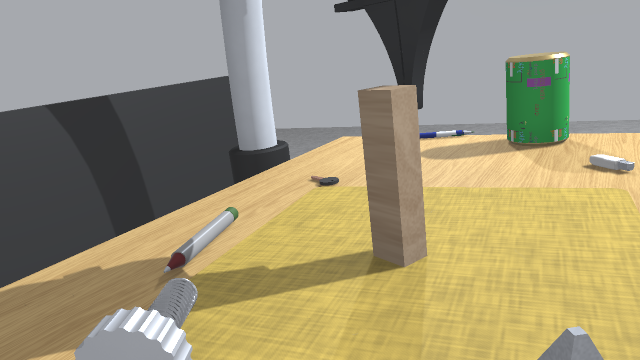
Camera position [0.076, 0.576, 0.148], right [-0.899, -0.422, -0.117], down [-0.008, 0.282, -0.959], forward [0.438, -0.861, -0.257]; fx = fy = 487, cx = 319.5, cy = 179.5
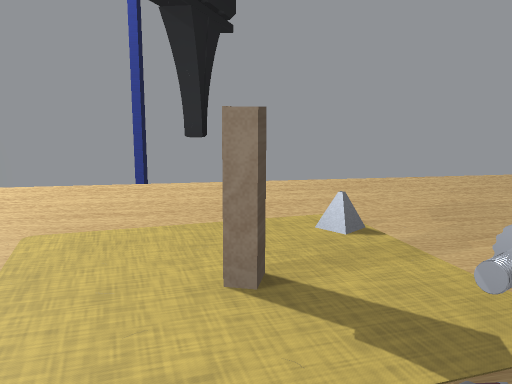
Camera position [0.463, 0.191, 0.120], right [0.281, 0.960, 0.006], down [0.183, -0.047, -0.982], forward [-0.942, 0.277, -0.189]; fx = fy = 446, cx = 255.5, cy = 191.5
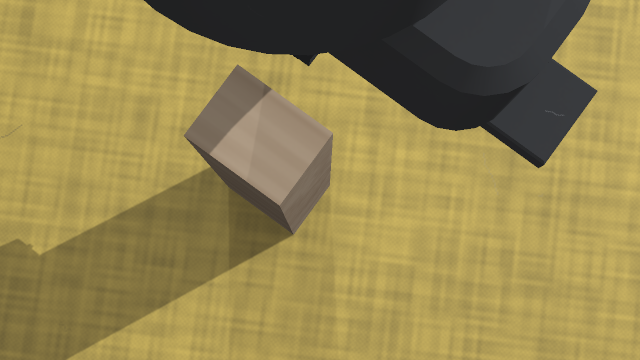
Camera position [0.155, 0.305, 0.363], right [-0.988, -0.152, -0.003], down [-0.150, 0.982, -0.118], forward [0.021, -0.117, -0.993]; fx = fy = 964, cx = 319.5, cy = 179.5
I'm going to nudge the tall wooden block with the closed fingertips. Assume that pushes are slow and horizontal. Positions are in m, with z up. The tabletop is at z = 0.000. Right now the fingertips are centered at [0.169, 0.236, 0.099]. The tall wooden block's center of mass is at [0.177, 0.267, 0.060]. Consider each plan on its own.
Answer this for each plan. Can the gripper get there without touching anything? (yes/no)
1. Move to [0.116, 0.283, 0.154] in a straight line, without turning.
yes
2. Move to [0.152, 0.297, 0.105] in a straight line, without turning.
no
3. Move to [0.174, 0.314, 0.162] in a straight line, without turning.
no
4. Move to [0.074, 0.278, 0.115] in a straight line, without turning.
yes
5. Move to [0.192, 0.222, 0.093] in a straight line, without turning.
yes
